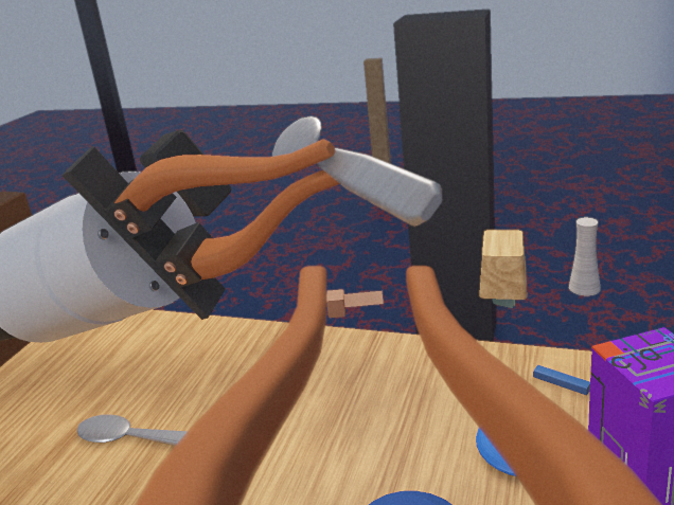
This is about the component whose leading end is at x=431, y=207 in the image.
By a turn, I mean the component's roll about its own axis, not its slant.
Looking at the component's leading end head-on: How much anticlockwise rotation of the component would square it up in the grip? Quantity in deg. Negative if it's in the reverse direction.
-14
